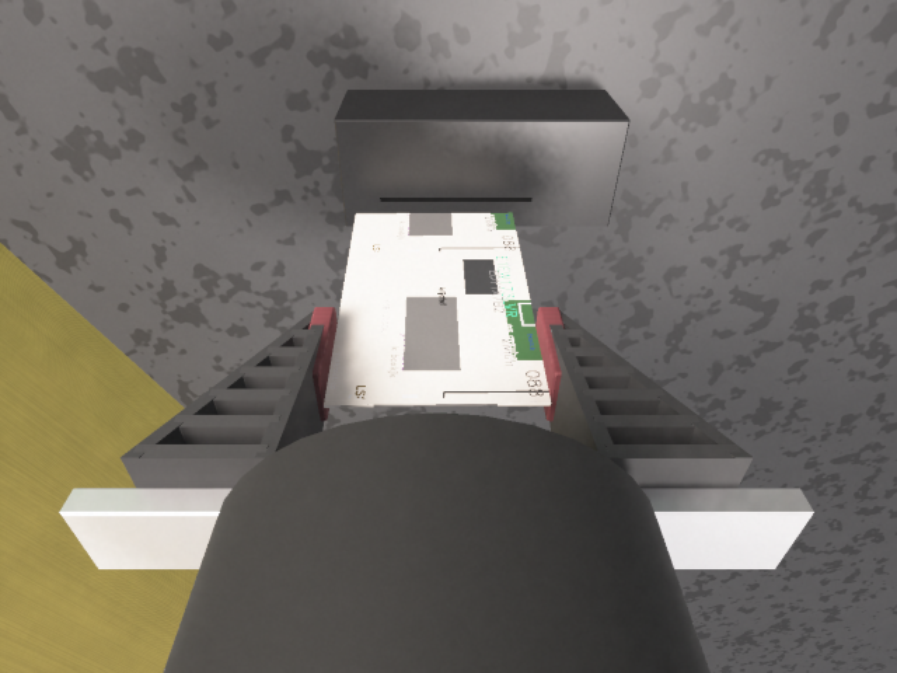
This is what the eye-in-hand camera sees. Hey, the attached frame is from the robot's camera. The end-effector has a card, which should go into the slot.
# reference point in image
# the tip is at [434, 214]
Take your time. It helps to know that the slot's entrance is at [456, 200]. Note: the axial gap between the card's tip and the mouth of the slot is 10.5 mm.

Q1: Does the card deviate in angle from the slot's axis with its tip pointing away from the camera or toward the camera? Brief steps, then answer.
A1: Tip at [434, 214]
50 mm back along its center line: [435, 307]
If it were straight, that would be at [433, 294]
The difference has a component of 13.4 px away from the camera
At about 2.95 px/mm, that's 13.4 / 2.95 = 4.5 mm
Its back end leans asin(4.5 / 50) = 5° that way, so its tip points toward the camera
Final answer: Toward
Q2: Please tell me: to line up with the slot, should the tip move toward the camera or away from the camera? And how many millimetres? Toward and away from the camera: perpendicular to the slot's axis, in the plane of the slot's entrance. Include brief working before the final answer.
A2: Tip at [434, 214], slot at [456, 200]
Gap along the axis ≈ 10.5 mm
Pushed straight in, it lands at [434, 200]
Its miss has a component of 0.2 px away from the camera
Scale that way ≈ 2.6 px/mm
Offset = 0.2 / 2.6 = 0.1 mm
Final answer: Toward, 0.1 mm
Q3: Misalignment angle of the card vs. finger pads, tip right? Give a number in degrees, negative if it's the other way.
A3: -1
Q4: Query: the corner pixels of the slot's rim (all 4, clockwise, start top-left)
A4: [382, 198], [530, 198], [529, 202], [382, 202]
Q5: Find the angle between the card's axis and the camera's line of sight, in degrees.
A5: 31°
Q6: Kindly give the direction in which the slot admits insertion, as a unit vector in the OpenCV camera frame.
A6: [0.00, -0.63, 0.78]
